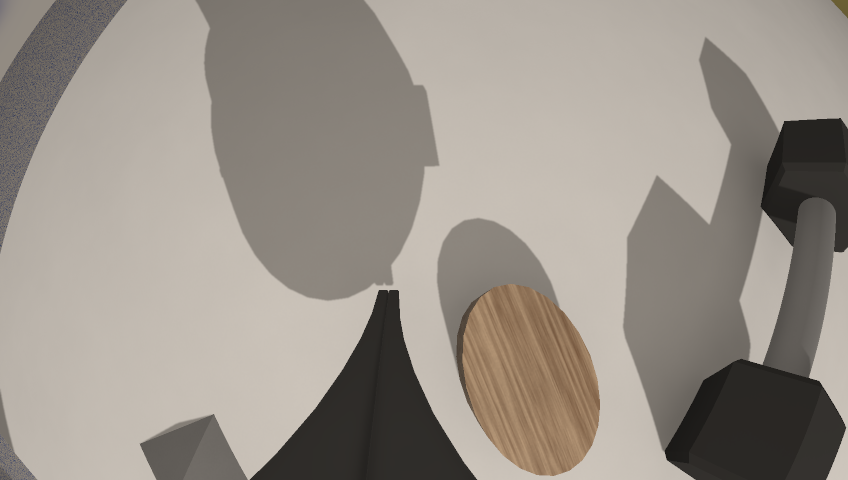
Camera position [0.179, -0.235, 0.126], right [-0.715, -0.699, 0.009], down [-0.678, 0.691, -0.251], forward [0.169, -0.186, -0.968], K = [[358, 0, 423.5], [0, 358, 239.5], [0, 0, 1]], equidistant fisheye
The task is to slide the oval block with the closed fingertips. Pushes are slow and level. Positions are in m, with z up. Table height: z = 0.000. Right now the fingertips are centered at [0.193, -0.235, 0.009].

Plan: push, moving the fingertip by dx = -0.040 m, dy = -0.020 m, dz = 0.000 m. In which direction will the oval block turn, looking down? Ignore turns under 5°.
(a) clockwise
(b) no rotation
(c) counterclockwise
a

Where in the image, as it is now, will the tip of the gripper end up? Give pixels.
[518, 338]

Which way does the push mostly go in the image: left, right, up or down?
right

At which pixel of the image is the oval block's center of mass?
[527, 381]

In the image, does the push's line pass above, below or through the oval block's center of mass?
Above it
